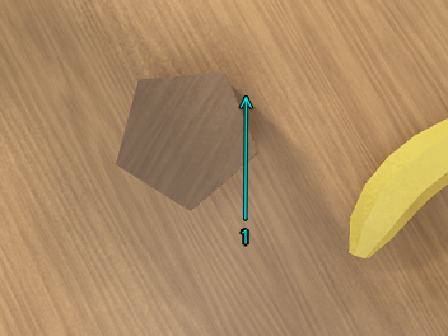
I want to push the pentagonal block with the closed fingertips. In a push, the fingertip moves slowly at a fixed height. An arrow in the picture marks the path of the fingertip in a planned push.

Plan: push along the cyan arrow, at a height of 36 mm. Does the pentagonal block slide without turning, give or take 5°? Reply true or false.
false
